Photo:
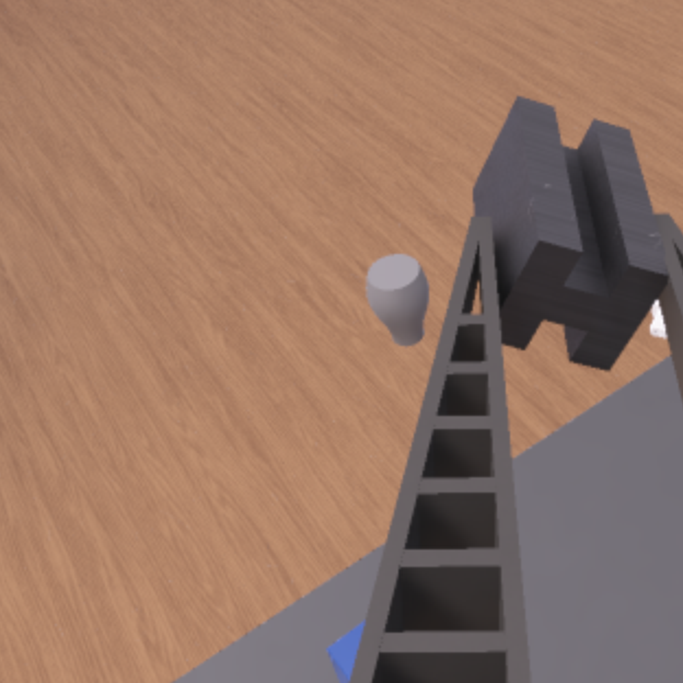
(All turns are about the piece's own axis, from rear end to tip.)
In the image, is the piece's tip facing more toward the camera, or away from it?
Away
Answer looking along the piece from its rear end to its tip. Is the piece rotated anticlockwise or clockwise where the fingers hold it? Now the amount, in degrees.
Clockwise, 21°
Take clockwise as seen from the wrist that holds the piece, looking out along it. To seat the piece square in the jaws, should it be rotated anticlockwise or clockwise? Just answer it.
Anticlockwise
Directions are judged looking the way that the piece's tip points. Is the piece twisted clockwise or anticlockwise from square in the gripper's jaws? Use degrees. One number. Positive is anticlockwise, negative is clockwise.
-21
